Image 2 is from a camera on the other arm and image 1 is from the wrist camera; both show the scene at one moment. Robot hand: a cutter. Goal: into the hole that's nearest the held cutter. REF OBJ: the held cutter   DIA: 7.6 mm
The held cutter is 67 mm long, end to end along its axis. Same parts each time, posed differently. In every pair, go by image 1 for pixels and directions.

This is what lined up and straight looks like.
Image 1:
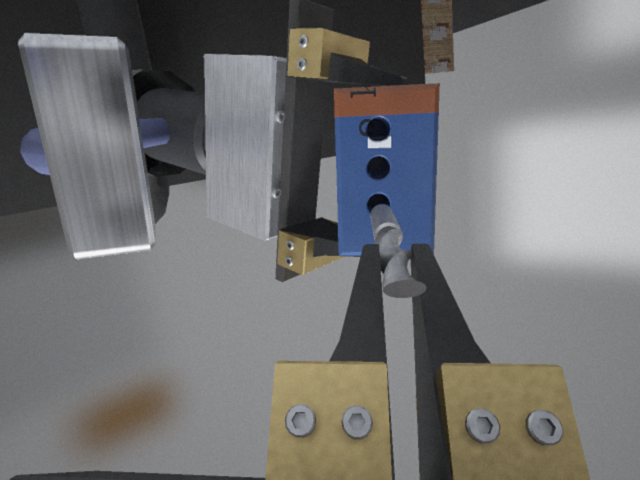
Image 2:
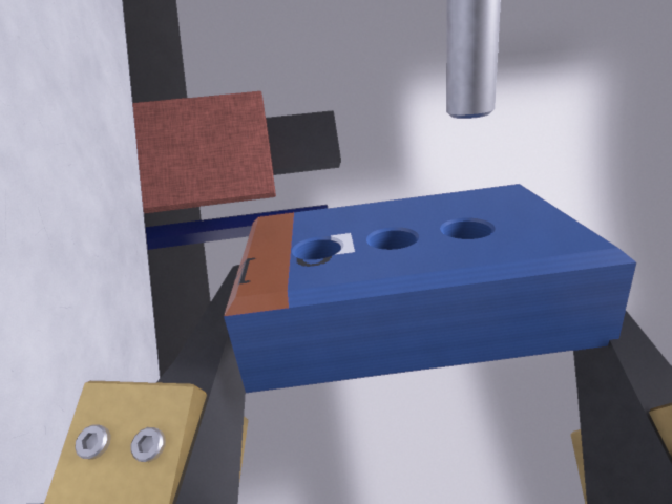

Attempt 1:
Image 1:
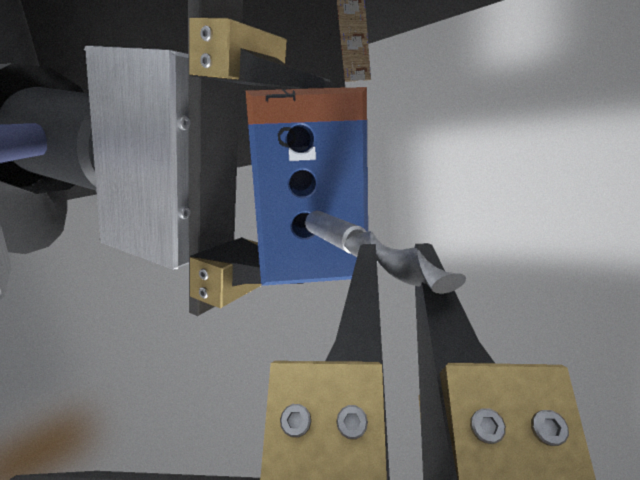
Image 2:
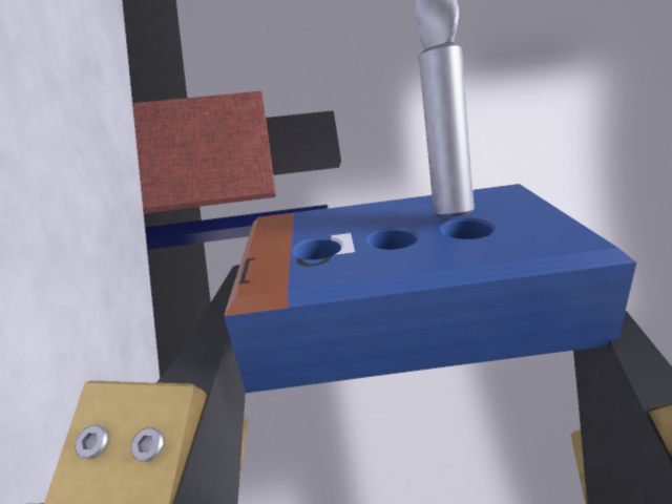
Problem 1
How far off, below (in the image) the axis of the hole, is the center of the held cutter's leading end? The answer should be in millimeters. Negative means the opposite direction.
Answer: -1.5
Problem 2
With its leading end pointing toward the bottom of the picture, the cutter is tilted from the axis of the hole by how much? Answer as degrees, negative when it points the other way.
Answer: 1.2
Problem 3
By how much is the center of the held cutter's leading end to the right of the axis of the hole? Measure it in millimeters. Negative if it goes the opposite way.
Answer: 3.5
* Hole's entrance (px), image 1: (304, 225)
